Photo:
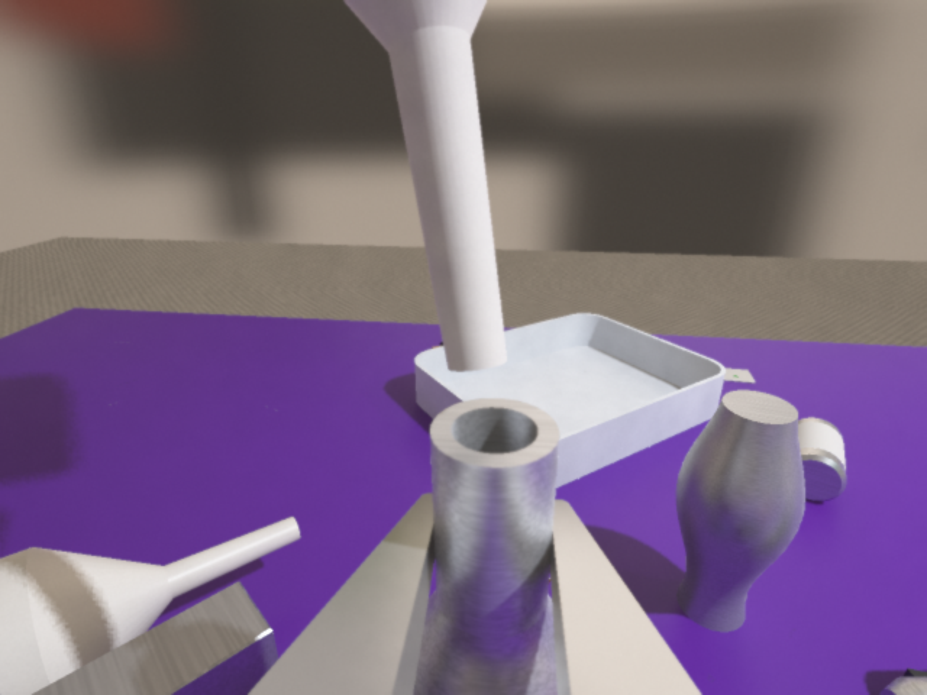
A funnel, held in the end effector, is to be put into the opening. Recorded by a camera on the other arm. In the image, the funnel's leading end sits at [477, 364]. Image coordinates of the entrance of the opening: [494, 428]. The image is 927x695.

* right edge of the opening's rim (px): [538, 429]
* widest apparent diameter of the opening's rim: 87 px
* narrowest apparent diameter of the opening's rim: 46 px
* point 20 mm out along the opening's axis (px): [496, 305]
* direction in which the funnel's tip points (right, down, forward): [0.15, 0.98, 0.16]
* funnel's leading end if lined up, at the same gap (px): [495, 375]
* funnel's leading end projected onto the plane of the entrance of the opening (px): [477, 415]
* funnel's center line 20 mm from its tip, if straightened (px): [477, 234]
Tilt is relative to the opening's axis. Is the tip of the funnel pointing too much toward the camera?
Yes
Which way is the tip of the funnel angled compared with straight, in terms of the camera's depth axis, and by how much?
Toward the camera, 14°
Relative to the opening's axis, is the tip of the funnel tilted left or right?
right
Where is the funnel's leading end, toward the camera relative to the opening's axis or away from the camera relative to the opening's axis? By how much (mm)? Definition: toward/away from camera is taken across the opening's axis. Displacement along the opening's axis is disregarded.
away, 4 mm
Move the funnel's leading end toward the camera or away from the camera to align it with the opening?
toward
